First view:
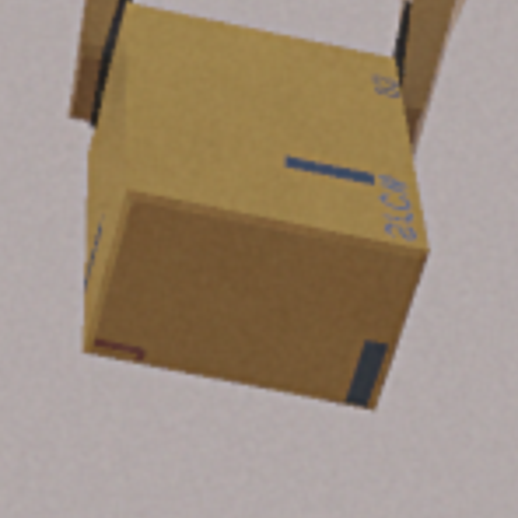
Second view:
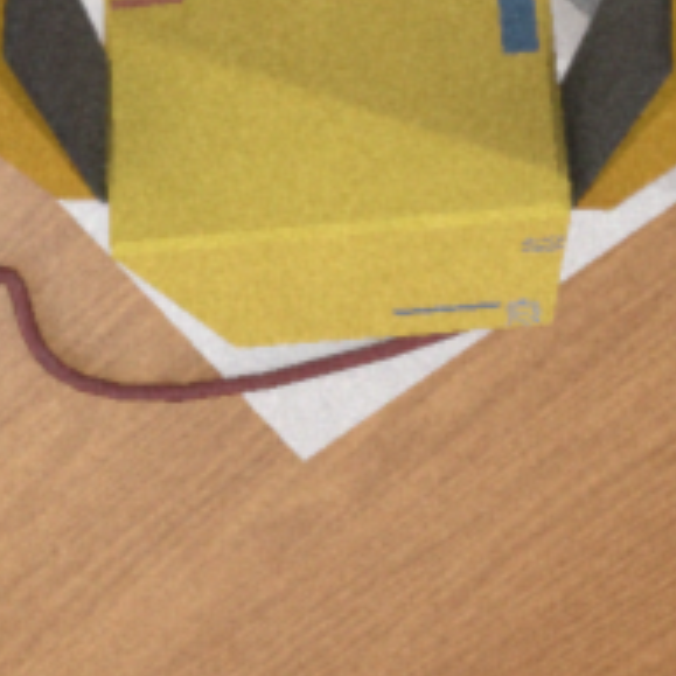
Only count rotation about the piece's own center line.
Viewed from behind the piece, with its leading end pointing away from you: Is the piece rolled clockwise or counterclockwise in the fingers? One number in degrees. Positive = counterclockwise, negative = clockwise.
+4

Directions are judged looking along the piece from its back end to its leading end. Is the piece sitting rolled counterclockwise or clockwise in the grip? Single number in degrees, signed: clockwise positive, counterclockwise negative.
-4

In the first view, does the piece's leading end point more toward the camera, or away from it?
Toward

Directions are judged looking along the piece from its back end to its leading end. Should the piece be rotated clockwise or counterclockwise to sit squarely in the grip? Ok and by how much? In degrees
Clockwise, 4 degrees

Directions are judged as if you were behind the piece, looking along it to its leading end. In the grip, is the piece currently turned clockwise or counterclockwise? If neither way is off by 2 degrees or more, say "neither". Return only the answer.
Counterclockwise
